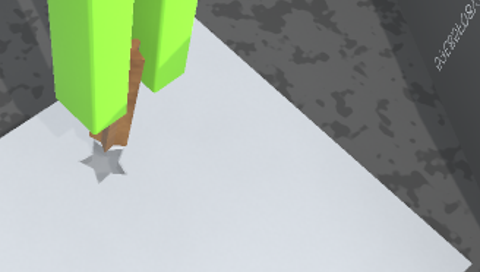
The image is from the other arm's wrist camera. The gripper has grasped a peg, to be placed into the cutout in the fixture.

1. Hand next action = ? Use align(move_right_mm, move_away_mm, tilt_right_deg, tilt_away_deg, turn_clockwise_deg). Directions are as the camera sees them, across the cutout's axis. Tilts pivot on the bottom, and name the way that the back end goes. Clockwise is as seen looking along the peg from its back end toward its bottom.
align(0.1, -0.1, 0, 0, 0)
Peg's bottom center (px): [108, 136]
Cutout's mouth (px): [104, 160]
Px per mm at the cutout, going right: 5.0
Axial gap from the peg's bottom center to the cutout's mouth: 9 mm
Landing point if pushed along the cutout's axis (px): [104, 160]
